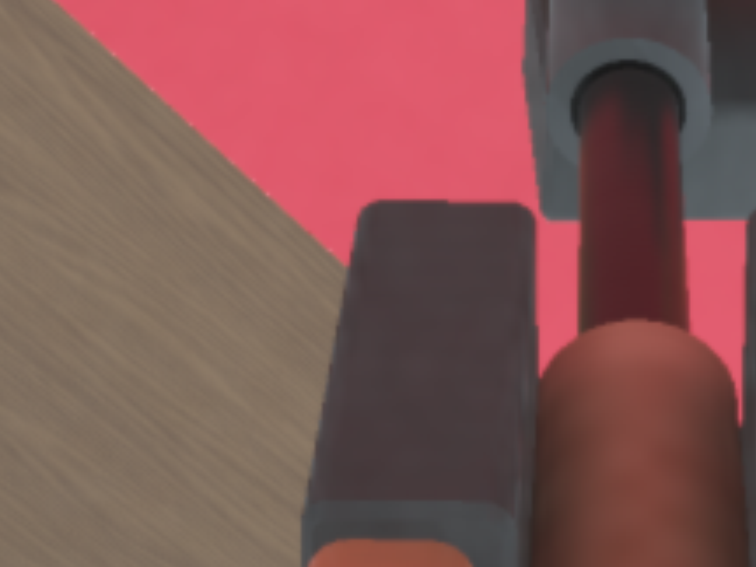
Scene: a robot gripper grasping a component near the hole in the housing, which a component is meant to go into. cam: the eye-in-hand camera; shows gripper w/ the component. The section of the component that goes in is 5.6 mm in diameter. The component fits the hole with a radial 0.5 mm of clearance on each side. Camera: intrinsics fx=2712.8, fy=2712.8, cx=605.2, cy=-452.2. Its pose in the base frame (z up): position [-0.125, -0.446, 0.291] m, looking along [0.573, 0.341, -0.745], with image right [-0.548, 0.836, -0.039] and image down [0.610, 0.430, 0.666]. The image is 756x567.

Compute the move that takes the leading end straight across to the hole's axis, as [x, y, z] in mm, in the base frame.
[0.0, 0.0, 0.0]
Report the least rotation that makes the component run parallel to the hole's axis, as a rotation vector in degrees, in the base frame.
[0, 1, 0]
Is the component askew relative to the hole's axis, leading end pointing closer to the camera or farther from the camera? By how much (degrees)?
0 degrees
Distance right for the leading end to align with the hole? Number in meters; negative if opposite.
0.0000
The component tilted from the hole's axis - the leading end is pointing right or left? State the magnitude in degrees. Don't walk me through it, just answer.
1 degree left
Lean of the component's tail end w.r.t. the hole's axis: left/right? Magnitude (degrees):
1 degree right
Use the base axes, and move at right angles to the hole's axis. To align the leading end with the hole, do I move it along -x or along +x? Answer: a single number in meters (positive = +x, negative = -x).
0.0000
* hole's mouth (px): (628, 110)
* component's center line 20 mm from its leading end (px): (634, 332)
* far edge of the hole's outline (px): (628, 160)
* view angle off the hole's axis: 32 degrees
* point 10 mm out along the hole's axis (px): (628, 213)
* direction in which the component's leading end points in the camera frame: [-0.01, -0.35, 0.94]
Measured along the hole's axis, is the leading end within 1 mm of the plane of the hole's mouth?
yes
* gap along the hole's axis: 0.0002 m
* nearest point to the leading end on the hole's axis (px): (628, 112)
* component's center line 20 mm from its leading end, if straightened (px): (630, 333)
